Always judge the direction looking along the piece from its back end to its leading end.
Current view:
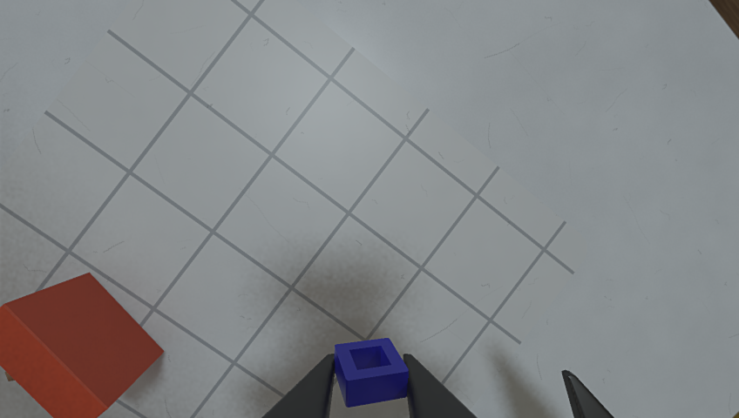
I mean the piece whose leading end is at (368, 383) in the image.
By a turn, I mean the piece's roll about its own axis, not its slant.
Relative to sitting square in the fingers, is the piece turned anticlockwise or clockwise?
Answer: Anticlockwise

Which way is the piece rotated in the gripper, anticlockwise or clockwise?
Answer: Anticlockwise
